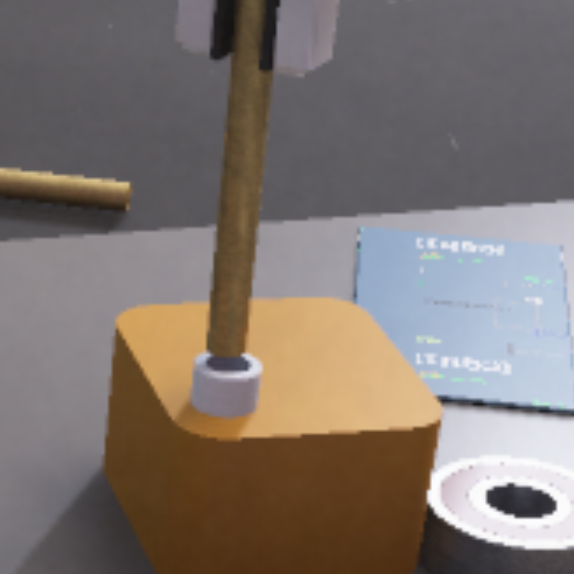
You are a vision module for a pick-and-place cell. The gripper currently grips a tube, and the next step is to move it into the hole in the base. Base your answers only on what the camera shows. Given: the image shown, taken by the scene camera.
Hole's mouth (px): (228, 363)
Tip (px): (225, 349)
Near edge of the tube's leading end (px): (224, 357)
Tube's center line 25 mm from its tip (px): (237, 229)
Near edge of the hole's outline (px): (227, 373)
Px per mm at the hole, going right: 5.2
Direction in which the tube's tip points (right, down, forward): [0.00, 0.84, 0.54]
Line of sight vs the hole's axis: 64.5°
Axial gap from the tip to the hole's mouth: 2.3 mm
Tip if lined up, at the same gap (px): (229, 352)
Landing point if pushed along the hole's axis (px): (224, 359)
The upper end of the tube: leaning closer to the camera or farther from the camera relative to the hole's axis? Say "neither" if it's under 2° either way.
neither
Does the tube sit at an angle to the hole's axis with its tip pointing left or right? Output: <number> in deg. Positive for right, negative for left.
1.1
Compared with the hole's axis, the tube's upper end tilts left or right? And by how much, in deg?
1.1° left
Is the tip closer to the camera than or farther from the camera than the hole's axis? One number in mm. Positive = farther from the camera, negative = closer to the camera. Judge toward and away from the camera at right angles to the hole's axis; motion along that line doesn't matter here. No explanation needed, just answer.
1.5
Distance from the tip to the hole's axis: 1.7 mm
